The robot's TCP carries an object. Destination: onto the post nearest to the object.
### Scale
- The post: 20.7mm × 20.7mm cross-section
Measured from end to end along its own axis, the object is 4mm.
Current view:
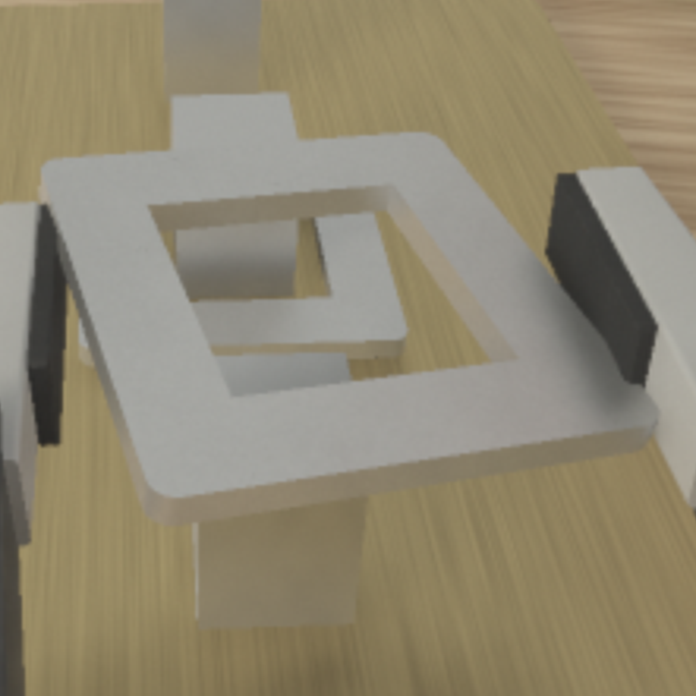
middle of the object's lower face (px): [316, 306]
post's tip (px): [276, 410]
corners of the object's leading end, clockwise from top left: [35, 187], [427, 156], [657, 450], [148, 532]
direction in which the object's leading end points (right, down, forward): [-0.10, 0.83, 0.55]
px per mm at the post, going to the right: 8.0
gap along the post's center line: 21 mm
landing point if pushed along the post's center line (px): [306, 434]

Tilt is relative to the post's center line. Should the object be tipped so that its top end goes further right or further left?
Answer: left

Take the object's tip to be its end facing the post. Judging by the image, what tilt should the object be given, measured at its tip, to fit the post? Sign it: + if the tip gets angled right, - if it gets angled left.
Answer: 6°

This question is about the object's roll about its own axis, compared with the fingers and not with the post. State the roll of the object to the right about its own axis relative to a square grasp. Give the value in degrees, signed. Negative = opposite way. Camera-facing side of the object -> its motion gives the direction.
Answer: 14

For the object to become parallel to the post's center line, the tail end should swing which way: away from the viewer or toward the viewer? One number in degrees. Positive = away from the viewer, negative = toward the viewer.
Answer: -1

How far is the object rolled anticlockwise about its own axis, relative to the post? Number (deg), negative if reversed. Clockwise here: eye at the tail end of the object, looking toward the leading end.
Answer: 14

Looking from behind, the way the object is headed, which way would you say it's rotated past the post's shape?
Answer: Counterclockwise.

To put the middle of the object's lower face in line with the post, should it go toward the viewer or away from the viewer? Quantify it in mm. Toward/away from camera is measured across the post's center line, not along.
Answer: 4 mm away

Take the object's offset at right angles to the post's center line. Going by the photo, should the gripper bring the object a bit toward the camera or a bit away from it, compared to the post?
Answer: A bit away from the camera, 4 mm.

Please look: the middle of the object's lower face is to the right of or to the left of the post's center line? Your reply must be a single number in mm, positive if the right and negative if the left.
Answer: 4

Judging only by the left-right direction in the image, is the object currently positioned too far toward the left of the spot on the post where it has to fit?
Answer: No
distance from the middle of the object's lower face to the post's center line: 5 mm
